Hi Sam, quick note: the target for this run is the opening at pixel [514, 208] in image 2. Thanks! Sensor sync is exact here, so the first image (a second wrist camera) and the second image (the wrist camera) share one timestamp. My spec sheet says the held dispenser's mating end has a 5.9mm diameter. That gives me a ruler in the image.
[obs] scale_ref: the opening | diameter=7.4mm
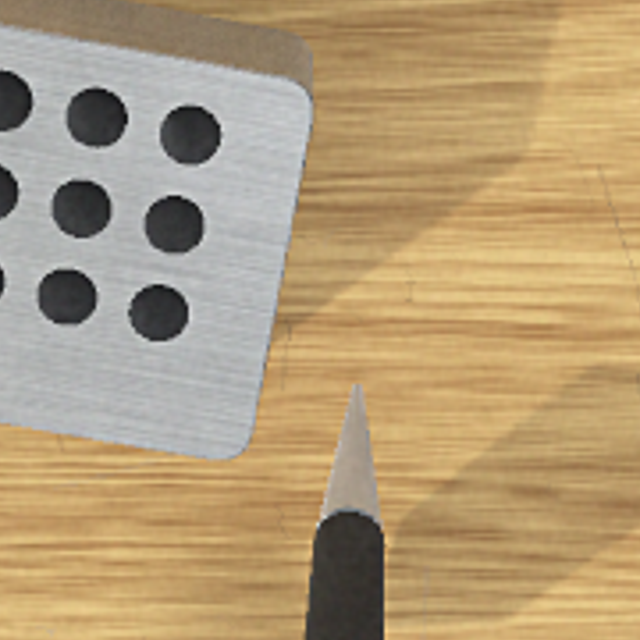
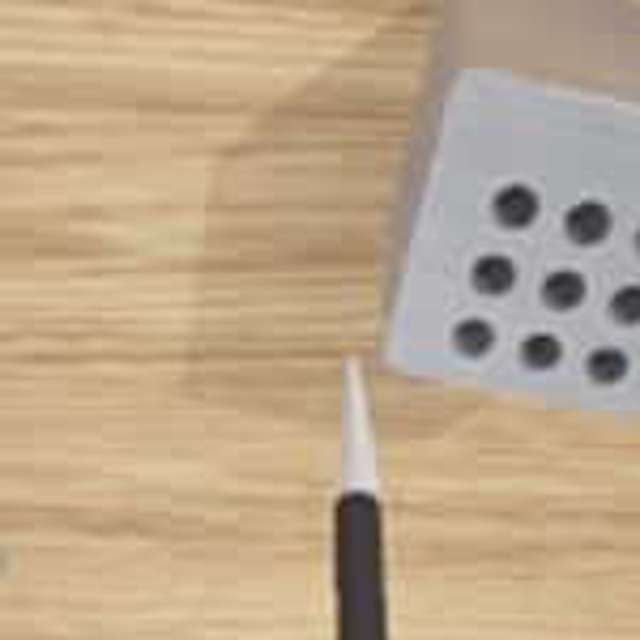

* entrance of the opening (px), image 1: (158, 313)
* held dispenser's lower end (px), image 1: (357, 388)
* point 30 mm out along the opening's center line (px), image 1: (137, 401)
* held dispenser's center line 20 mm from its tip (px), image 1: (352, 475)
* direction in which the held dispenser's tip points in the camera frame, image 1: [0.04, -0.29, 0.96]
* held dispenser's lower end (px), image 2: (351, 359)
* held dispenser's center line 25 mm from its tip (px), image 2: (355, 470)
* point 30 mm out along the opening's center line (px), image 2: (522, 325)
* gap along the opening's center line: 34.7 mm
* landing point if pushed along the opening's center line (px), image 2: (359, 222)
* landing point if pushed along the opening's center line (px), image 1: (348, 288)
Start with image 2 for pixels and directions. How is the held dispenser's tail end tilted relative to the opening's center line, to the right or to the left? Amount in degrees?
3° right
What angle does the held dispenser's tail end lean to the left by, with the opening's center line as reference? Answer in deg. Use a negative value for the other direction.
-3
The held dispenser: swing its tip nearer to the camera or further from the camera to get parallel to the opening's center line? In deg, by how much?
3° nearer
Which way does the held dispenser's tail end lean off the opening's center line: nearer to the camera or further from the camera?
nearer
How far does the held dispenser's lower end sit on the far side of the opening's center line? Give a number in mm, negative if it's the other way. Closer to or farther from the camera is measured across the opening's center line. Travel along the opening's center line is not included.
+1.5
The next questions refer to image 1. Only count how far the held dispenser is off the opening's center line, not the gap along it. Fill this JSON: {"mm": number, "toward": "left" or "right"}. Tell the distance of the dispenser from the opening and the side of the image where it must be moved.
{"mm": 22.8, "toward": "left"}
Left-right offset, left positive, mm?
-22.8 mm
